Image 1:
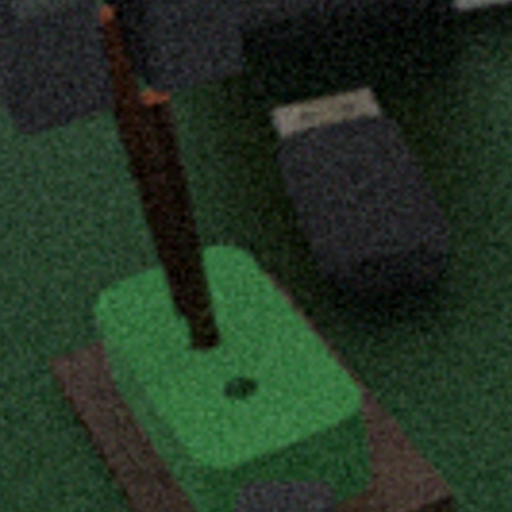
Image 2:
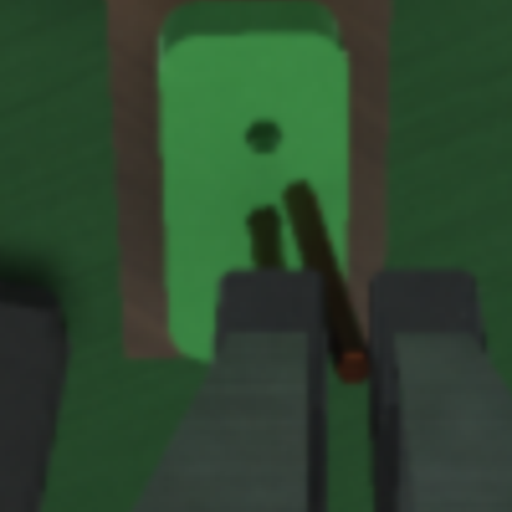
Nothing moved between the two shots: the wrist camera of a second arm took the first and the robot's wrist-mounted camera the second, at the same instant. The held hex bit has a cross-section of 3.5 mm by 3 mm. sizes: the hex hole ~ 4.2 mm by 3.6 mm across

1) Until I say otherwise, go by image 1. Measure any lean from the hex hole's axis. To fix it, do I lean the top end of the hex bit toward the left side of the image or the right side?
Right side
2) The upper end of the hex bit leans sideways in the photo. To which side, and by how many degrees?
Left, 4°
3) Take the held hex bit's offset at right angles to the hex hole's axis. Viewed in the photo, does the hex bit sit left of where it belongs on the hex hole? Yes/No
Yes
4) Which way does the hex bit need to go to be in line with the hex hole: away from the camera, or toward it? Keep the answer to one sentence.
It needs to go toward the camera.
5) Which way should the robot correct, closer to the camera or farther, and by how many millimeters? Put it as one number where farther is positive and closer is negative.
-1 mm
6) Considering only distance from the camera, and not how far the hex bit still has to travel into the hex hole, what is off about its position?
It is too far from the camera
